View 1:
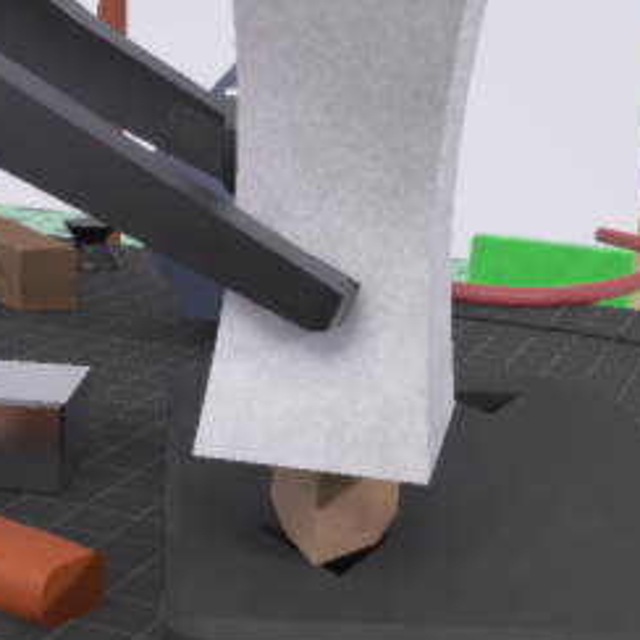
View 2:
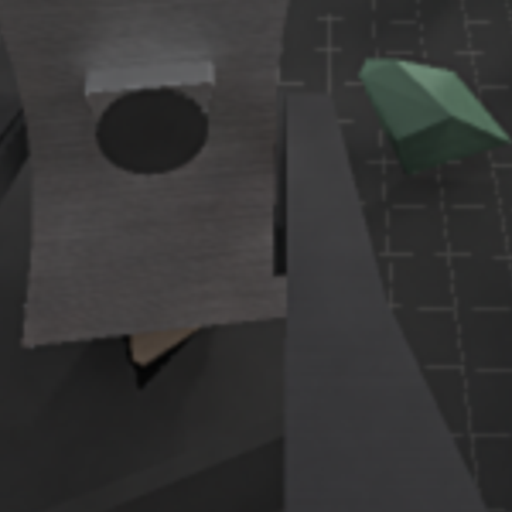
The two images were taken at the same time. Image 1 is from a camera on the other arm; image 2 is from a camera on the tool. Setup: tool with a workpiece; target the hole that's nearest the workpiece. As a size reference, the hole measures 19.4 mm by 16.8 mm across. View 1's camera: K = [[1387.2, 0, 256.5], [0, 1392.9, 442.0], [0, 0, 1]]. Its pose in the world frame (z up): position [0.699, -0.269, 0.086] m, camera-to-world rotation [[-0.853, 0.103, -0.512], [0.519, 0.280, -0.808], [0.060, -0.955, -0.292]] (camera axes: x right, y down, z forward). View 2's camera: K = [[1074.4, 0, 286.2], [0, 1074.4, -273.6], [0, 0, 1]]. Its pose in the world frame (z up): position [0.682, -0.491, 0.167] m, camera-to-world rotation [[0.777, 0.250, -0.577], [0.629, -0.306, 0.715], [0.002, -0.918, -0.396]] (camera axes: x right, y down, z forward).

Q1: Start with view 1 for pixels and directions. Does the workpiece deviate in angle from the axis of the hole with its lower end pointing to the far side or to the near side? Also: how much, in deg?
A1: 0°
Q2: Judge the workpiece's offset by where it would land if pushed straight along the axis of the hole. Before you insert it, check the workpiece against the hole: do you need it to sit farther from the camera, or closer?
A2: Farther
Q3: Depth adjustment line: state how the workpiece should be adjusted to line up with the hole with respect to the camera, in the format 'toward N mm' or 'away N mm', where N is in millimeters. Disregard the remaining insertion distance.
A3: away 1.5 mm
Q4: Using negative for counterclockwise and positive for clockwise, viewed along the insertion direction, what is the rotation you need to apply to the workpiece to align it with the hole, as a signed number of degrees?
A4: -16°
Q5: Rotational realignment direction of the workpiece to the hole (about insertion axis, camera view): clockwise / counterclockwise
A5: counterclockwise
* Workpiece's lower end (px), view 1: [324, 545]
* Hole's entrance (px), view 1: [330, 543]
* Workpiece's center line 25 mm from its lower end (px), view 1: [339, 367]
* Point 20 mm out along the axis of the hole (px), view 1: [342, 402]
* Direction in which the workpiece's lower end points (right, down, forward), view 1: [-0.06, 0.96, 0.29]
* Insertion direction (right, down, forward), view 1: [-0.06, 0.95, 0.29]
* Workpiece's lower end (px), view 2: [168, 321]
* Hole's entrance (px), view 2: [158, 320]
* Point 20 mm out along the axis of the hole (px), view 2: [152, 224]
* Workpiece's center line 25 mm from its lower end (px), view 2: [160, 200]
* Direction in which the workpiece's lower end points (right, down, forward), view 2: [0.00, 0.92, 0.40]
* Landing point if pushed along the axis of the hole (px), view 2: [168, 322]
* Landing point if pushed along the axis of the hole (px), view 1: [324, 547]
